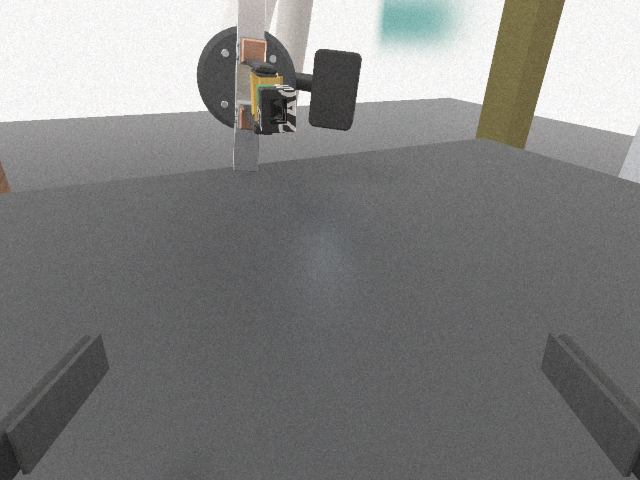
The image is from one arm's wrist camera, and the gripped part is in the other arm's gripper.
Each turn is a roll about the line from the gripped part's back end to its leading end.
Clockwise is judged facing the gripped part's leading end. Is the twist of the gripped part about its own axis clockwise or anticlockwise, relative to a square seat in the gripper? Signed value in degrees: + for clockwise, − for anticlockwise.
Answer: -5
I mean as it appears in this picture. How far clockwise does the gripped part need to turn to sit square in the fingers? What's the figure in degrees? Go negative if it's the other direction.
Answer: 5
